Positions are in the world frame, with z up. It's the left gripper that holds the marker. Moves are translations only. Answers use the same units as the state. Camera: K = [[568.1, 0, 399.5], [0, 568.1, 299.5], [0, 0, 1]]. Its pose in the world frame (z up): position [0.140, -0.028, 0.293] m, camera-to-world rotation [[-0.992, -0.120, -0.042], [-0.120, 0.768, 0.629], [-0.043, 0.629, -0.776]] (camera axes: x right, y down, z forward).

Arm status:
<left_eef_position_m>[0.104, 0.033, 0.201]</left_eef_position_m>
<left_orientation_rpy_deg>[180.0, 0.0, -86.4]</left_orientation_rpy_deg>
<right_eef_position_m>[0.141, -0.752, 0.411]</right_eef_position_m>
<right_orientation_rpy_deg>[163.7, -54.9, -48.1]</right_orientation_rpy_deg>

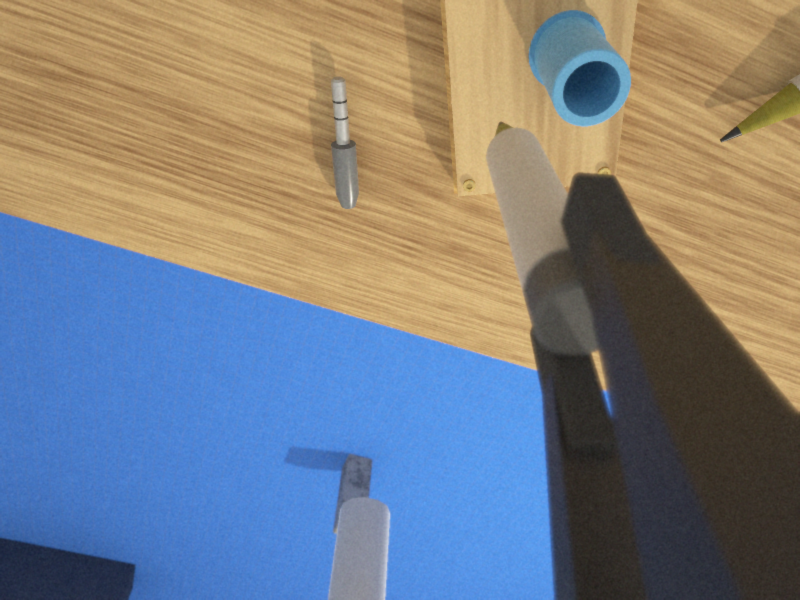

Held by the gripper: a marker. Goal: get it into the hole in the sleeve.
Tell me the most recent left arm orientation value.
[180.0, 0.0, -86.4]
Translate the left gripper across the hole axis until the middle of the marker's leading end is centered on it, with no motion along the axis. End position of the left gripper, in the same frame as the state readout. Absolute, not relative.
[0.077, 0.018, 0.201]
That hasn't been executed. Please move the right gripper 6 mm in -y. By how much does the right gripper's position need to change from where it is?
[0.000, -0.006, 0.000]
